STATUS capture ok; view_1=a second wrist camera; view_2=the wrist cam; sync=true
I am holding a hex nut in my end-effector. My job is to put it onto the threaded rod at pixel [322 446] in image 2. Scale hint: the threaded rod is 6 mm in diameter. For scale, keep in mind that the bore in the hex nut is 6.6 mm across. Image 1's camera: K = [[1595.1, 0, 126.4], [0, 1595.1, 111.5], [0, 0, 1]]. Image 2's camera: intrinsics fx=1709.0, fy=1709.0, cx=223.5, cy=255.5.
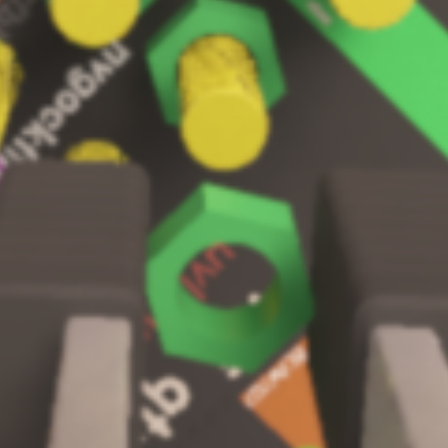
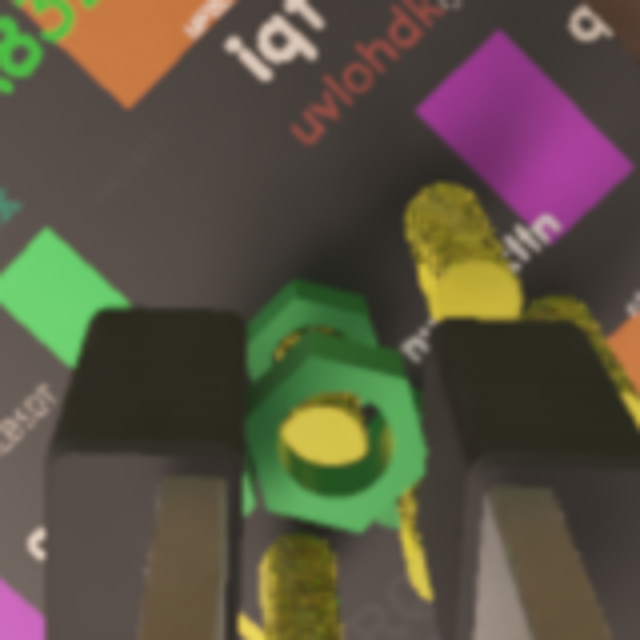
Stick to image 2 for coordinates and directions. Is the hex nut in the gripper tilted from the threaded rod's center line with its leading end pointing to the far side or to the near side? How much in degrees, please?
0°
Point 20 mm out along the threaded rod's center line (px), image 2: [335, 584]
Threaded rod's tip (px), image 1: [224, 130]

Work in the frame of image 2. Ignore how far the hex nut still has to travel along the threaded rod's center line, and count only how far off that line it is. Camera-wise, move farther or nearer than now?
Farther
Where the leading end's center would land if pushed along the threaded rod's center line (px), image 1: [220, 212]
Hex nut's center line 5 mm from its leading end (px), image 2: [336, 444]
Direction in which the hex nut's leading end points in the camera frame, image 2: [0.02, -0.27, 0.96]
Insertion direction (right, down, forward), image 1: [0.02, -0.27, 0.96]
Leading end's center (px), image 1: [225, 262]
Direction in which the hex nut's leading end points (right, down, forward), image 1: [0.02, -0.27, 0.96]

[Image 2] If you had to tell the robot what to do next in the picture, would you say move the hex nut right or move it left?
I'd say move it left.

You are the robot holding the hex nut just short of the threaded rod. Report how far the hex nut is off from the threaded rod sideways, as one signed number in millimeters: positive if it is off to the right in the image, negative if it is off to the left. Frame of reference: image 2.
+1 mm
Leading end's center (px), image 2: [332, 413]
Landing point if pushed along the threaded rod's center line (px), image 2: [326, 360]
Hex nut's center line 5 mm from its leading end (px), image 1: [229, 291]

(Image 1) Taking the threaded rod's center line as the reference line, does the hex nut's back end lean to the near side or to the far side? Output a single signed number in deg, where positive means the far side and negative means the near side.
0
